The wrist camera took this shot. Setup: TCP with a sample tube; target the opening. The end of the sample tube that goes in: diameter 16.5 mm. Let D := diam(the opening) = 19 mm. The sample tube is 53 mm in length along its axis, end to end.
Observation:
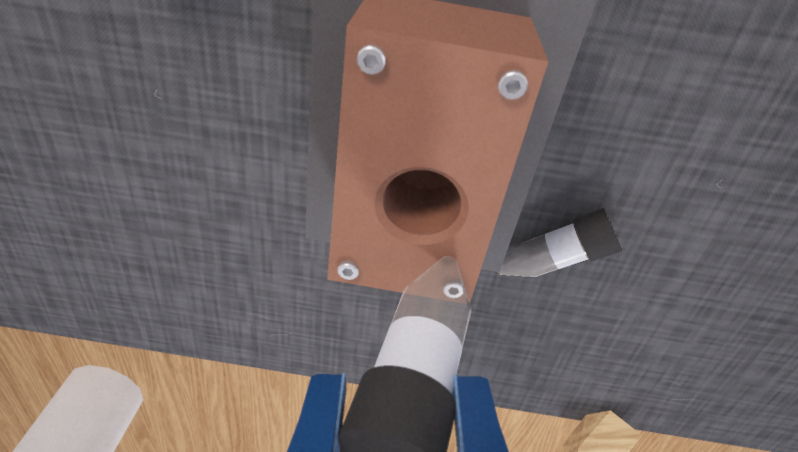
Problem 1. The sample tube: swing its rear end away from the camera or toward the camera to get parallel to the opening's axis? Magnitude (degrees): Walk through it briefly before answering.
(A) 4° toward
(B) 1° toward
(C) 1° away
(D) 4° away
If it were straight, the sample tube would be seen about 41° from end-on
It's seen about 45° from end-on
Its rear end leans 45 - 41 = 4° away from the camera, so its tip points toward the camera
Answer: A
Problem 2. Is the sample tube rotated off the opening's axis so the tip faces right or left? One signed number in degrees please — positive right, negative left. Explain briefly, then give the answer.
Tip at [449, 261]
50 mm back along its center line: [392, 446]
If it were straight, that would be at [443, 446]
The difference has a component of 51.0 px left
At about 5.57 px/mm, that's 51.0 / 5.57 = 9.2 mm
Its rear end leans asin(9.2 / 50) = 11° that way, so its tip points right
Answer: 11
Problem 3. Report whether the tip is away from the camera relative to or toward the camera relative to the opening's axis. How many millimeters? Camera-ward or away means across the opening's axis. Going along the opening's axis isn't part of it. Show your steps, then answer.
Tip at [449, 261], opening at [421, 208]
Gap along the axis ≈ 0.6 mm
Pushed straight in, it lands at [449, 260]
Its miss has a component of 50.1 px away from the camera
Scale that way ≈ 3.2 px/mm
Offset = 50.1 / 3.2 = 15.7 mm
Answer: Away, 15.7 mm
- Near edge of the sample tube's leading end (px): [449, 256]
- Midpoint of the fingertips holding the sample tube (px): [399, 382]
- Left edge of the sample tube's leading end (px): [441, 260]
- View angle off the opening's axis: 35°
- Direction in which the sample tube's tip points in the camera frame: [0.28, -0.63, 0.73]
